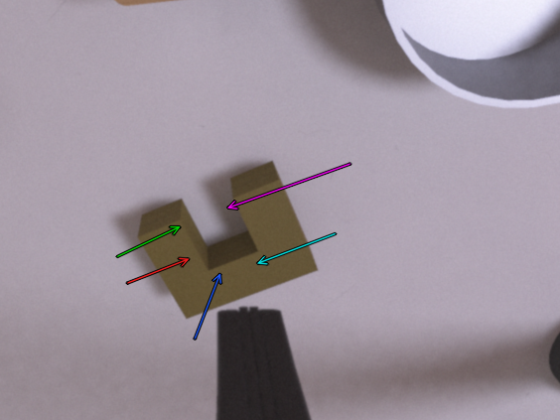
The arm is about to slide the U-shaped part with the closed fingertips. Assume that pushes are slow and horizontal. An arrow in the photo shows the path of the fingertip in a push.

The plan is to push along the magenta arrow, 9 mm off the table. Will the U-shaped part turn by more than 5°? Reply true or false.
true
